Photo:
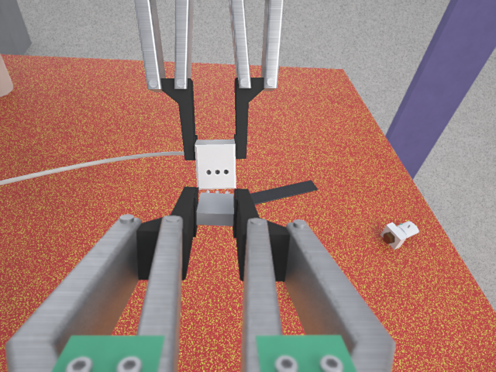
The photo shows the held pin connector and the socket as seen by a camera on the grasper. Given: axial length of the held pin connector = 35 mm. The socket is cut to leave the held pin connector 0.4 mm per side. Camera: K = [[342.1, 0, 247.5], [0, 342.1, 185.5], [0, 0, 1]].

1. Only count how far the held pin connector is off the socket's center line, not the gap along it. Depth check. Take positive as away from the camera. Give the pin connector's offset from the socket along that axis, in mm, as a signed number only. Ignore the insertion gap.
+4.8
